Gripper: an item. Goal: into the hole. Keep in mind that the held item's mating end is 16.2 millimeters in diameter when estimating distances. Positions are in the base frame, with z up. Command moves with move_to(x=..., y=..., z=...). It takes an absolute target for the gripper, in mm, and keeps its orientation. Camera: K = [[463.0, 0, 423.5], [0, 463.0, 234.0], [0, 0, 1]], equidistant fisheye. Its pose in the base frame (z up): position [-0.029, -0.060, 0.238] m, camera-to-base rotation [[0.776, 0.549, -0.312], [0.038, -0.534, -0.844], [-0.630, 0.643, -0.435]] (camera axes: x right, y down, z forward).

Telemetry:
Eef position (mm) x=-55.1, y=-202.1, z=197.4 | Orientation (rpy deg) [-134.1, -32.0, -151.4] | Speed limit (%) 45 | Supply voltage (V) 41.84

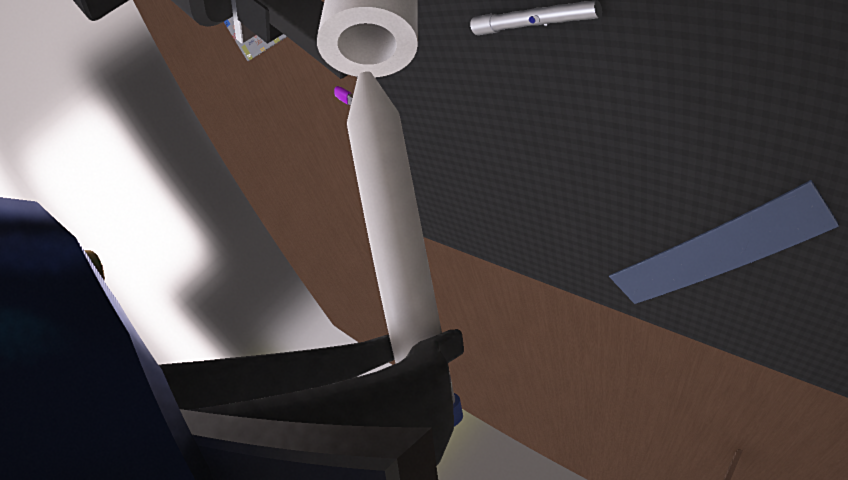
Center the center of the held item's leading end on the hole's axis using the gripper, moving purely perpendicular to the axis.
move_to(x=-55.1, y=-201.3, z=197.6)
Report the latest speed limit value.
45%
